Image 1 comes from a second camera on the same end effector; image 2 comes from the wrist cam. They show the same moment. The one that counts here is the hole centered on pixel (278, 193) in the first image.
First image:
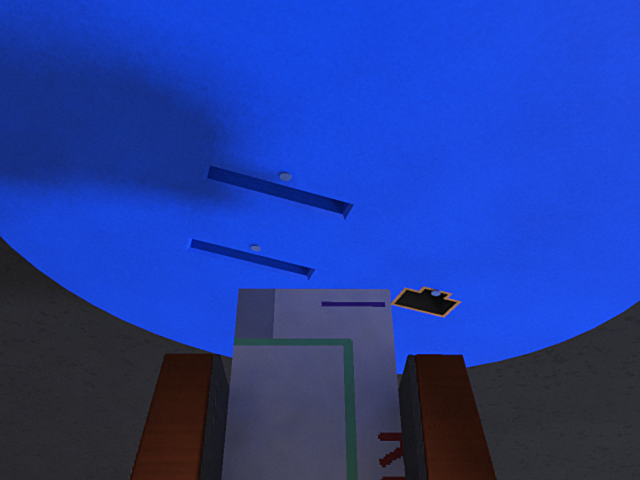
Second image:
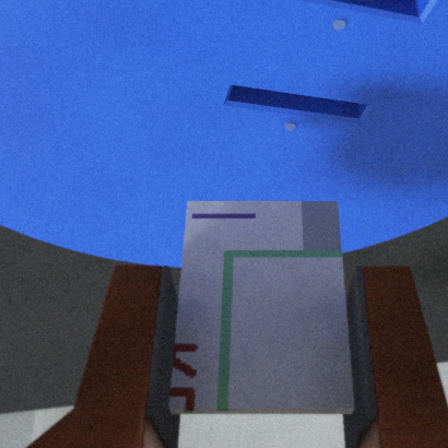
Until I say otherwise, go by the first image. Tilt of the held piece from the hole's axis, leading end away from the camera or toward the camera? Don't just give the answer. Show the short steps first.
Leading end at (314, 291)
20 mm back along its center line: (313, 412)
If it were straight, that would be at (299, 413)
The difference has a component of 2.6 px toward the camera
At about 2.37 px/mm, that's 2.6 / 2.37 = 1.1 mm
Its rear end leans asin(1.1 / 20) = 3° that way, so its leading end points away from the camera
Final answer: away
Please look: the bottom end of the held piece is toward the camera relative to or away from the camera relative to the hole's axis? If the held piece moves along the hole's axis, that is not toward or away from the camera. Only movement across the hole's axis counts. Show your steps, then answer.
The first image: leading end at (314, 291), hole at (278, 193)
The second image: leading end at (262, 203), hole at (299, 105)
Let g be the gap along the axis, d the offset away from the first image's camera, and s the offset to the right in the first image
s ≈ 8.5 mm
In the first image it looks 14.4 mm out along the axis: 0.79 g + 0.61 d - 0.03 s = 14.4
In the second image it looks 14.4 mm out along the axis: 0.73 g - 0.65 d - 0.19 s = 14.4
Solving: g = 20.1 mm, d = -2.0 mm
Final answer: toward
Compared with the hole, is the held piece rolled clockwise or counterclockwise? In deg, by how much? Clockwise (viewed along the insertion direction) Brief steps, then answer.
Across its leading end, its midline runs from (239, 291) to (389, 291)
Matched to the hole, that would run from (240, 279) to (384, 302)
So it's rolled about 17° counterclockwise
Final answer: 17 degrees counterclockwise
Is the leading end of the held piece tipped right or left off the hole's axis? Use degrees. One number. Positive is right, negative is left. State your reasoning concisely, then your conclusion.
Leading end at (314, 291)
20 mm back along its center line: (313, 412)
If it were straight, that would be at (299, 413)
The difference has a component of 13.5 px right
At about 7.05 px/mm, that's 13.5 / 7.05 = 1.9 mm
Its rear end leans asin(1.9 / 20) = 5° that way, so its leading end points left
Final answer: -5
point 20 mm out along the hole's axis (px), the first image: (261, 289)
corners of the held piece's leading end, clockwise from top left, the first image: (238, 287), (389, 288), (388, 295), (239, 294)
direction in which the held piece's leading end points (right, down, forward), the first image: [0.00, -0.80, 0.60]
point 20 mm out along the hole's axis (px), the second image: (316, 195)
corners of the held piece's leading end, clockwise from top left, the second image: (187, 199), (337, 200), (336, 207), (188, 206)
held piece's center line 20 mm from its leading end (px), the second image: (262, 323)
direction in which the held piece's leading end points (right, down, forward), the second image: [0.00, -0.80, 0.60]
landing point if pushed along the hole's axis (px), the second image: (251, 112)
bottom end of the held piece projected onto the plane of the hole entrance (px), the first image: (326, 193)
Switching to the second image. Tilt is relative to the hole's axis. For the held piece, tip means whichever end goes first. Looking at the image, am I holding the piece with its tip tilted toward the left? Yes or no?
No
